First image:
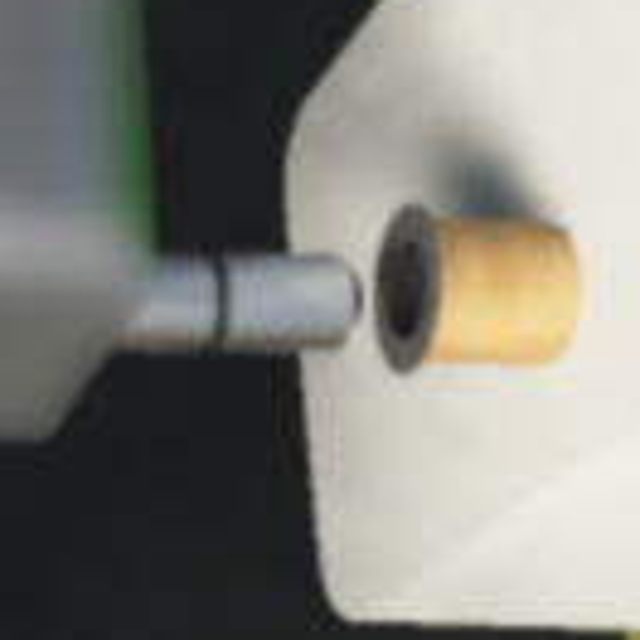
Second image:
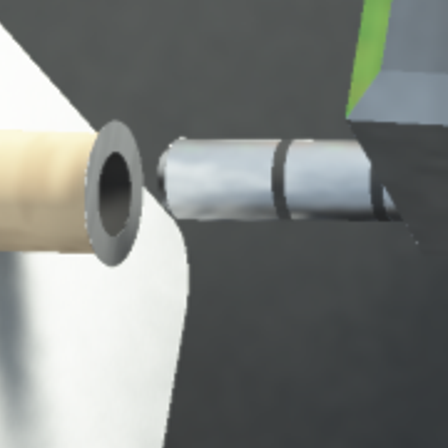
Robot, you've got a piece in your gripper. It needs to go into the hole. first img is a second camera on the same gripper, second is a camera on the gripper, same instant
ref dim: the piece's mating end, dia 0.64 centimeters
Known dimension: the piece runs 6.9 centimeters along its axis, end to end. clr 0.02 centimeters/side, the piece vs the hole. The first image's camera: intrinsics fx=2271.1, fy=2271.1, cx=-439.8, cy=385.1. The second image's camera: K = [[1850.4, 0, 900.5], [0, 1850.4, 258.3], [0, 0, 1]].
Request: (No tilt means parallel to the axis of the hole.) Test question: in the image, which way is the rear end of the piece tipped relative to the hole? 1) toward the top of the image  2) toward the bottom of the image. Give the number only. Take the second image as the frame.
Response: 1

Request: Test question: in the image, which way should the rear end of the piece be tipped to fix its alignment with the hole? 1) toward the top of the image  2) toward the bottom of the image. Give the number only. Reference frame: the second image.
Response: 2

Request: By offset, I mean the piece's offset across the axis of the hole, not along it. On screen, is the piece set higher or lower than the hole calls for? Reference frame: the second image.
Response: higher

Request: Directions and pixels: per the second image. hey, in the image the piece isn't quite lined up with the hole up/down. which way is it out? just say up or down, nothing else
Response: up

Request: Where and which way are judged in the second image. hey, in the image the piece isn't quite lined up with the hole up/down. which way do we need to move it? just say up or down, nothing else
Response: down
